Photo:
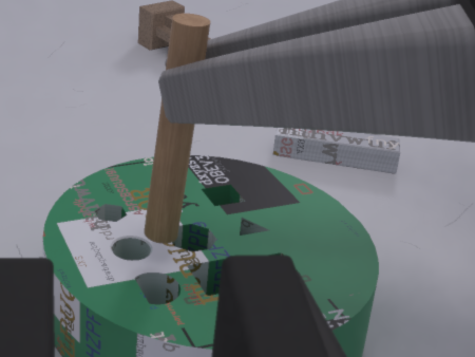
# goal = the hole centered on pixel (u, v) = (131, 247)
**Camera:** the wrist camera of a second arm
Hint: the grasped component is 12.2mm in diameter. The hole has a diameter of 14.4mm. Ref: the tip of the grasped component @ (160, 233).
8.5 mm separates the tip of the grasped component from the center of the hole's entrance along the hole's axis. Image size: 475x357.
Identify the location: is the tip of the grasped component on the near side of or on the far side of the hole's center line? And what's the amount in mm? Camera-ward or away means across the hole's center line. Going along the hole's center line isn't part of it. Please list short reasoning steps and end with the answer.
Tip at (160, 233), hole at (131, 247)
Gap along the axis ≈ 8.5 mm
Pushed straight in, it lands at (159, 253)
Its miss has a component of 3.5 px to the near side
Scale that way ≈ 1.61 px/mm
Offset = 3.5 / 1.61 = 2.2 mm
So: near side, 2.2 mm

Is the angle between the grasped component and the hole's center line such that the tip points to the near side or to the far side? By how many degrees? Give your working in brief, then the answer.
Tip at (160, 233)
50 mm back along its center line: (178, 109)
If it were straight, that would be at (168, 109)
The difference has a component of 0.9 px to the far side
At about 1.31 px/mm, that's 0.9 / 1.31 = 0.7 mm
Its rear end leans asin(0.7 / 50) = 1° that way, so its tip points to the near side
So: near side, 1°

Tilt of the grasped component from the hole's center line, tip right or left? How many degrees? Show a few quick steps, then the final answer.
Tip at (160, 233)
50 mm back along its center line: (178, 109)
If it were straight, that would be at (168, 109)
The difference has a component of 10.6 px right
At about 3.0 px/mm, that's 10.6 / 3.0 = 3.5 mm
Its rear end leans asin(3.5 / 50) = 4° that way, so its tip points left
So: left, 4°

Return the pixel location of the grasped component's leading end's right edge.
(177, 235)

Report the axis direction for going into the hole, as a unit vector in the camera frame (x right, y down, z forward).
[0.00, 0.90, 0.43]

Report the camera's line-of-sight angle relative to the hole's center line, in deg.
54°

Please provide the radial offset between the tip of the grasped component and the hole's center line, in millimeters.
10.6 mm
